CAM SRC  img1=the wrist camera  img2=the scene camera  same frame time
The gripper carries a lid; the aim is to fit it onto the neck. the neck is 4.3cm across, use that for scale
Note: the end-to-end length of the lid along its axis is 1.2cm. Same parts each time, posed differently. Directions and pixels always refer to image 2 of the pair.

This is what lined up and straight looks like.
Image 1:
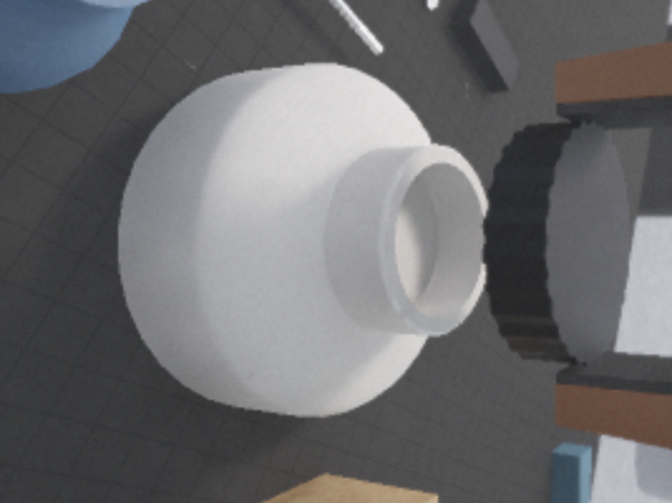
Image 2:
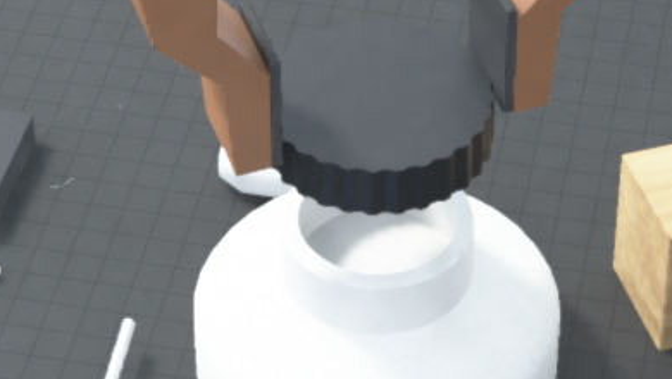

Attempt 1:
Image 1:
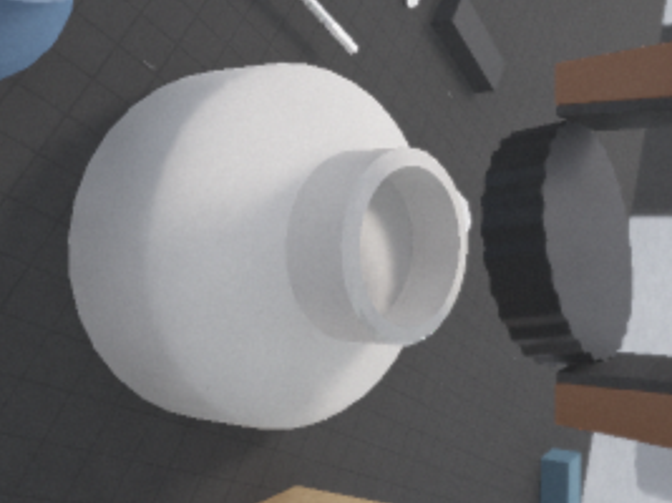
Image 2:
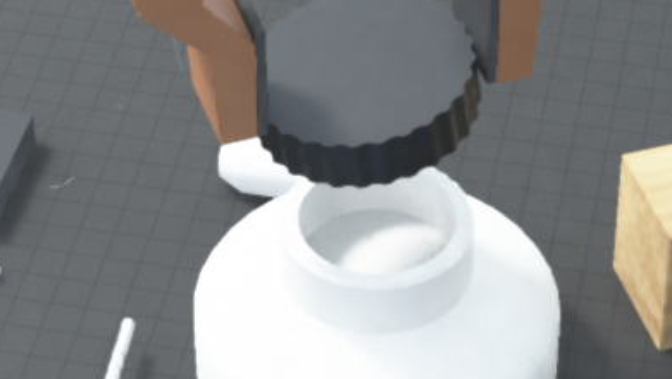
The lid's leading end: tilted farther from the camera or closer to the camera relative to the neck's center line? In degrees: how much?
Farther, 3°
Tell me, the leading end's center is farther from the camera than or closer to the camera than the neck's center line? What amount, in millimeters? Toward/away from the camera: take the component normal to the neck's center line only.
Farther, 6.1 mm
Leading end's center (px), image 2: (366, 106)
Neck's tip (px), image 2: (376, 217)
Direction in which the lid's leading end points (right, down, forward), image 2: [0.16, 0.74, 0.66]

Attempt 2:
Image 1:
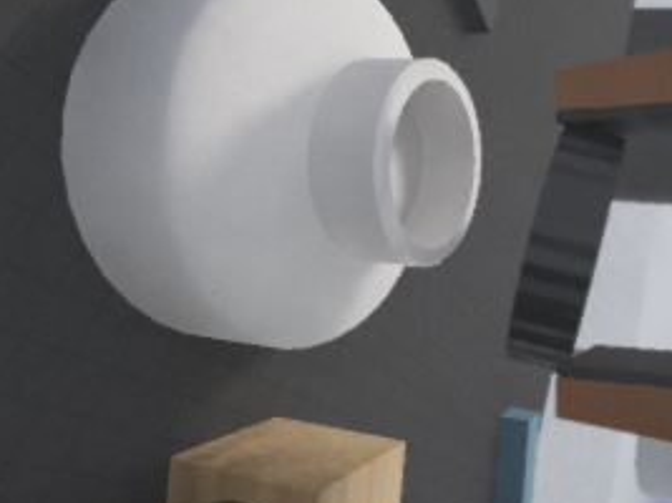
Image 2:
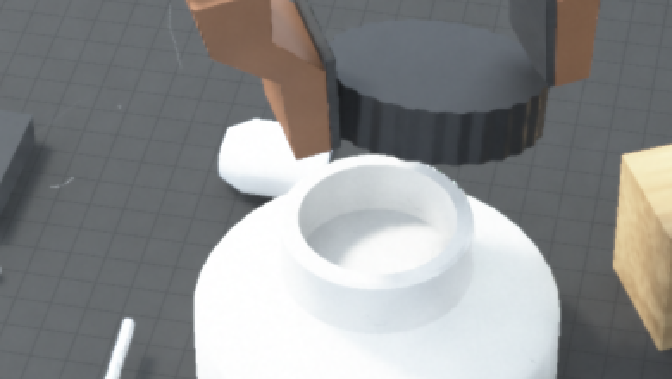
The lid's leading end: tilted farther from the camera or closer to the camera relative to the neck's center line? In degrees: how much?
Closer, 16°
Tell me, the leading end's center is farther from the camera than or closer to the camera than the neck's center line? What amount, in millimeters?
Farther, 9.7 mm
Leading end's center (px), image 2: (430, 115)
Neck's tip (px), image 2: (376, 217)
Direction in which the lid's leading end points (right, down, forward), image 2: [-0.07, 0.92, 0.40]

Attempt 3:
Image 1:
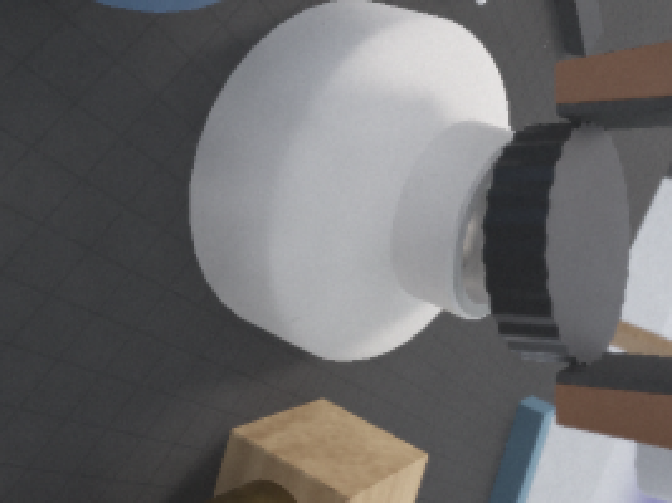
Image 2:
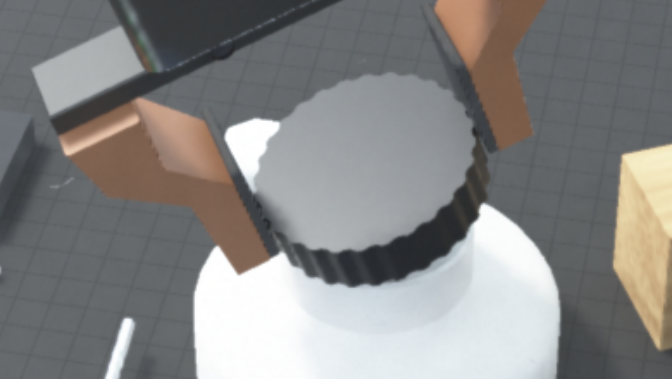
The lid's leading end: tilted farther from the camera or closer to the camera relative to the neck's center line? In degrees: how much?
Farther, 7°
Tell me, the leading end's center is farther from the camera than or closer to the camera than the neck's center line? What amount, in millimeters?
Closer, 3.8 mm
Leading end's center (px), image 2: (379, 195)
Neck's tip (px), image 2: (376, 217)
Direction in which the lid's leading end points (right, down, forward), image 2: [0.31, 0.66, 0.68]

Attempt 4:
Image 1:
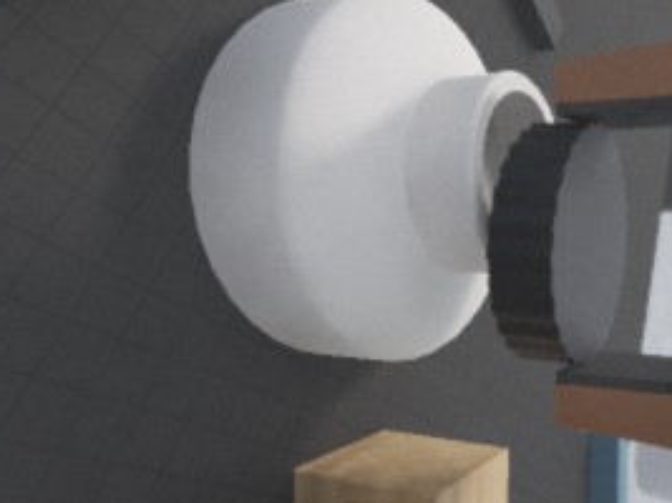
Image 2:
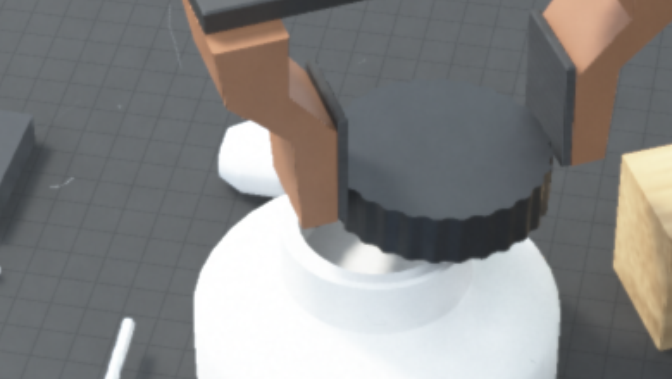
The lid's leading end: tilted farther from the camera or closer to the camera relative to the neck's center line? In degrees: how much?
Closer, 3°
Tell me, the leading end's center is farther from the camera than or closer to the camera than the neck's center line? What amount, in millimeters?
Farther, 5.1 mm
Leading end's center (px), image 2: (436, 190)
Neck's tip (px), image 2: (376, 217)
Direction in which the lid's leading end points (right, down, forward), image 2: [-0.01, 0.81, 0.59]
